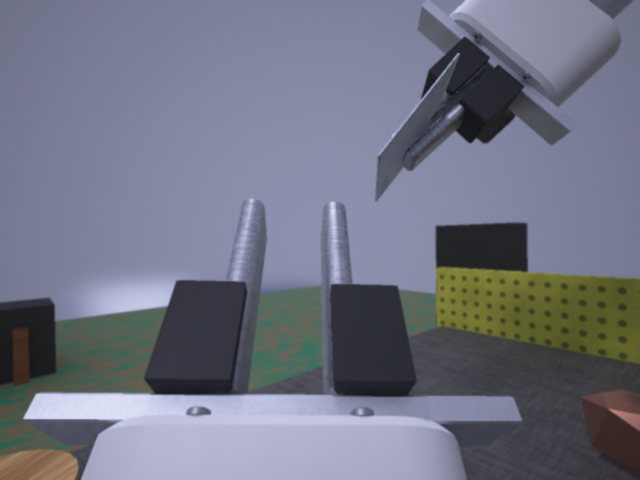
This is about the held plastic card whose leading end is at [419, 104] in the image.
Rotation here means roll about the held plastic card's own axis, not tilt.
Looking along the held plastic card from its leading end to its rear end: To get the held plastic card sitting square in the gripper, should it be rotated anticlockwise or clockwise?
Clockwise
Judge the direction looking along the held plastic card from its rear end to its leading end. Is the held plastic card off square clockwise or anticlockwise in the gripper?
Clockwise
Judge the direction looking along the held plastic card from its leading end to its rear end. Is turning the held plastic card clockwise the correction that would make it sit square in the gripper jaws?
Yes
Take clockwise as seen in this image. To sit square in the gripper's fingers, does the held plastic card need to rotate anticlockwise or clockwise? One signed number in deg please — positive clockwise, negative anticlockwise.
+9
